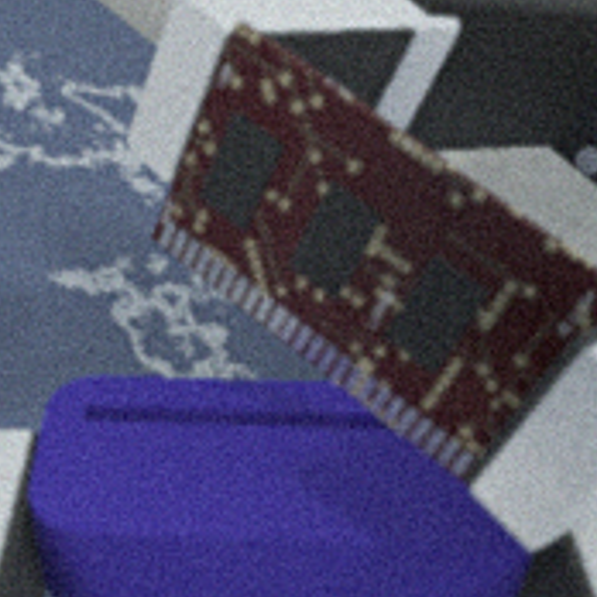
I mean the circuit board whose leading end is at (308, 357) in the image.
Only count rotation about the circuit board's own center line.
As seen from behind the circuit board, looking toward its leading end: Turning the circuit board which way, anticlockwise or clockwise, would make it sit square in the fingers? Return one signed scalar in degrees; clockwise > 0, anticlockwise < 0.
12.1
